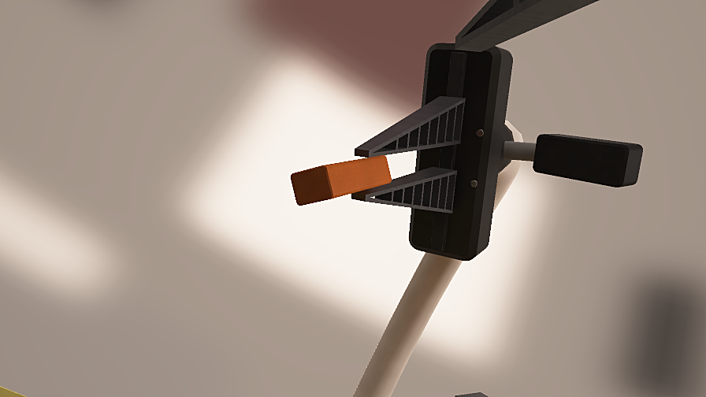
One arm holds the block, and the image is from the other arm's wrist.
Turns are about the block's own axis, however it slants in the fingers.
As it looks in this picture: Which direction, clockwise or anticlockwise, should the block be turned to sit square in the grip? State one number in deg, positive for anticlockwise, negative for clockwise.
-20
